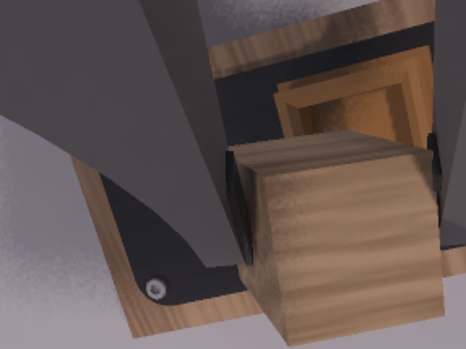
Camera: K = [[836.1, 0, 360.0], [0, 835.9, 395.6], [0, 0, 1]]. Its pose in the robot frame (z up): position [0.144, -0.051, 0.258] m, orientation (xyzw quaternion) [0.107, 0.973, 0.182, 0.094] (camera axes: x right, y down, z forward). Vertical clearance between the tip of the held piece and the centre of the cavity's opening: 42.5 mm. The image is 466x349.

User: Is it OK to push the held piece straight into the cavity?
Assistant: No. Swing the held piece's tail end 25° left, pivoting on its tip. Roll it 7° counterclockwise, as seen from its tail end. Shift the held piece 5.4 mm right and 4.6 mm up in the image. Then slide it straight in.

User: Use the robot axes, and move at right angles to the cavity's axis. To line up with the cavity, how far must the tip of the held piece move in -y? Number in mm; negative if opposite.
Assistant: 3.1

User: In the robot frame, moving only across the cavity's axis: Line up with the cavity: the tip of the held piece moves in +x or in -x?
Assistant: -x

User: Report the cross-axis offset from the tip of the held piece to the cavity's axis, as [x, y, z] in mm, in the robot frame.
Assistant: [-6.3, -3.1, 0.0]

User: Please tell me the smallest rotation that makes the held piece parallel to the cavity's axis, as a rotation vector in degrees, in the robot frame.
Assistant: [5, 25, 0]

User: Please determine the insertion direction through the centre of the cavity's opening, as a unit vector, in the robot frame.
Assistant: [0.00, 0.00, -1.00]

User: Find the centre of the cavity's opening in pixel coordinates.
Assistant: [359, 150]

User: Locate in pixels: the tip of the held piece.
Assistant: [292, 204]

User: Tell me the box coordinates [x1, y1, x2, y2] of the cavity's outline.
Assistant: [296, 82, 422, 214]

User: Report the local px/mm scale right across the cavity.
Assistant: 4.6

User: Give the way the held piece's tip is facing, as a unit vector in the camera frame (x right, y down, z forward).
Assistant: [-0.29, -0.35, 0.89]

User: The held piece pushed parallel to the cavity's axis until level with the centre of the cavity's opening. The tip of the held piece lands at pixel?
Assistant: [335, 172]

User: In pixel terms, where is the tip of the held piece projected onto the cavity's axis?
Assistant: [323, 177]
